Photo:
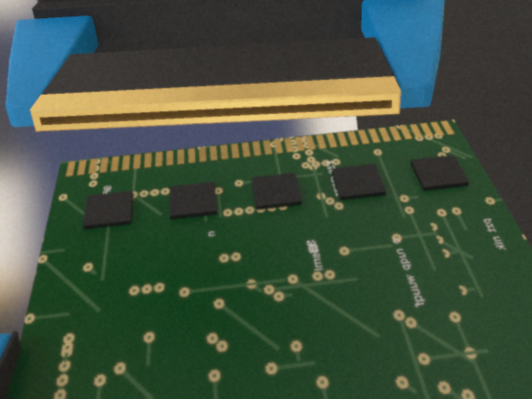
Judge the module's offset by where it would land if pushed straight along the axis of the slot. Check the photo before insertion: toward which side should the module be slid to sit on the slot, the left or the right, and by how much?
The left, 9.8 mm
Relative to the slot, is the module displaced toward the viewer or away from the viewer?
Toward the viewer
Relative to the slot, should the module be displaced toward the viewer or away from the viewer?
Away from the viewer
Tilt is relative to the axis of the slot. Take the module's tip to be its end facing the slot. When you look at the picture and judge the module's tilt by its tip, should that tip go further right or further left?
The tip should go further right.
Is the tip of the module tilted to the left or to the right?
The tip is tilted to the left.
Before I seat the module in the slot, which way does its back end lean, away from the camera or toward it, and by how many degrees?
Away from the camera, by 9 degrees.
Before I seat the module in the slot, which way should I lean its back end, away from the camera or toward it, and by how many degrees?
Toward the camera, by 9 degrees.
